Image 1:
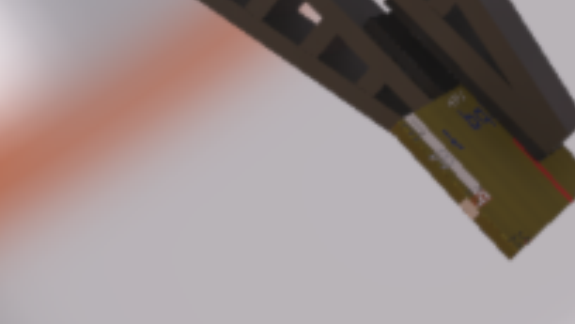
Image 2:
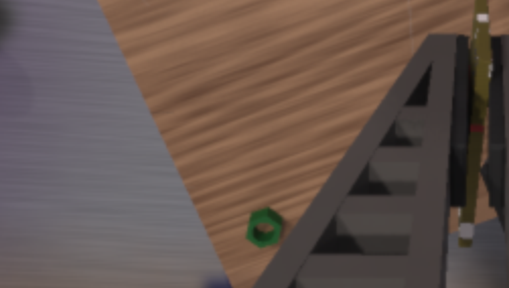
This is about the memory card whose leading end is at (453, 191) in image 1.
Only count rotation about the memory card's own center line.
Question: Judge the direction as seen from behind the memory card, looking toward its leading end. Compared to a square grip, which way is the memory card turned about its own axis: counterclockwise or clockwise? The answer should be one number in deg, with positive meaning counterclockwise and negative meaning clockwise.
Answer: 1.3

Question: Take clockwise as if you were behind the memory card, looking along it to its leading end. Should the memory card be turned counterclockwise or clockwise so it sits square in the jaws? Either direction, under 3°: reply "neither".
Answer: neither

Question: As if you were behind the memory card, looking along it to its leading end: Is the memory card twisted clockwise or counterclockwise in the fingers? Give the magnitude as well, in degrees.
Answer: Counterclockwise, 1.3°
